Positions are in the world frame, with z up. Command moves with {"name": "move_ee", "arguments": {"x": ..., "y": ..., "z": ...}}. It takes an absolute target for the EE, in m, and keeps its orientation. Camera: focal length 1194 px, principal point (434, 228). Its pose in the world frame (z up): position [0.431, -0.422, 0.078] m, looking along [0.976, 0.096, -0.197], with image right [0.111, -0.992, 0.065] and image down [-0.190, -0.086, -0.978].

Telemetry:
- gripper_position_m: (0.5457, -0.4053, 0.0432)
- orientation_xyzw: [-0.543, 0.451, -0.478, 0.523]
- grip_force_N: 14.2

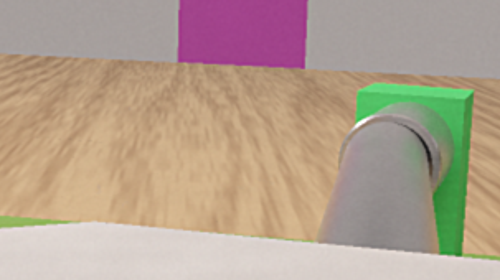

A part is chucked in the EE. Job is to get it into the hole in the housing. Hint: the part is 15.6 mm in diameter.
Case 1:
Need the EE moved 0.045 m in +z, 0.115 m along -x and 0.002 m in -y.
{"name": "move_ee", "arguments": {"x": 0.4307, "y": -0.4073, "z": 0.0882}}
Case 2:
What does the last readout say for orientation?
[-0.543, 0.451, -0.478, 0.523]
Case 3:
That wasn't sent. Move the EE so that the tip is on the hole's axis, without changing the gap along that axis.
{"name": "move_ee", "arguments": {"x": 0.5457, "y": -0.4059, "z": 0.0427}}
